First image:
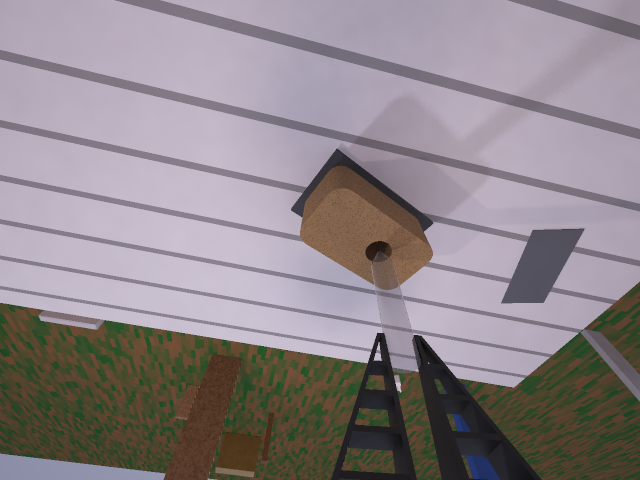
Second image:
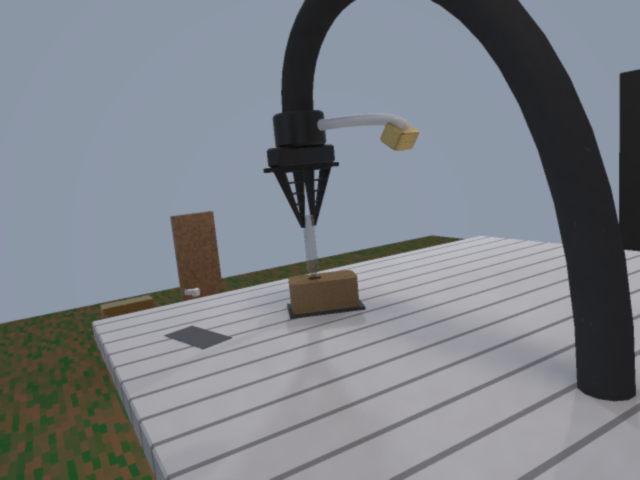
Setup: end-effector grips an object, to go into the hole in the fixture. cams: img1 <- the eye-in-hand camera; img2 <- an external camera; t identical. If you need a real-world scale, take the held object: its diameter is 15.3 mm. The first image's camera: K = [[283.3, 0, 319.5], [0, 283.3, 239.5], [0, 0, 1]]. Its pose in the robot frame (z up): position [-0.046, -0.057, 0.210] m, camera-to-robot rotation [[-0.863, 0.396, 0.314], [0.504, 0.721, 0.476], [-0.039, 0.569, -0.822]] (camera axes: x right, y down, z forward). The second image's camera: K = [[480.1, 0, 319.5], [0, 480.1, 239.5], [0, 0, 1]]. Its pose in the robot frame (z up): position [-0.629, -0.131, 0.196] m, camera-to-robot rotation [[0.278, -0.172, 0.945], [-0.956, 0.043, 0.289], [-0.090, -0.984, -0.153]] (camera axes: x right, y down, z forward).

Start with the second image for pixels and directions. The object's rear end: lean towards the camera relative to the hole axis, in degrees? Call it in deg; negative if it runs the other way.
0

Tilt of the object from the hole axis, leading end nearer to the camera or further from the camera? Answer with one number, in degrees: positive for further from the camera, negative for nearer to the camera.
0

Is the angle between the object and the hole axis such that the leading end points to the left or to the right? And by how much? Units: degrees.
0°
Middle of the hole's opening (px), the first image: (378, 251)
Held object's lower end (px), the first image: (379, 253)
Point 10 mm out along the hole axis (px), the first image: (380, 260)
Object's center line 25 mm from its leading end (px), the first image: (384, 276)
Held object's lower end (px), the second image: (313, 277)
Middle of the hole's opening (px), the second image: (314, 278)
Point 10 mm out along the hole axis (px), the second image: (314, 270)
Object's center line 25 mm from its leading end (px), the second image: (312, 260)
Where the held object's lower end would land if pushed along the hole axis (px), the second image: (313, 278)
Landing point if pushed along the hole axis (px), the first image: (379, 253)

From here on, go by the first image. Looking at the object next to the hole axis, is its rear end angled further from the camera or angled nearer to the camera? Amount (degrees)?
0°
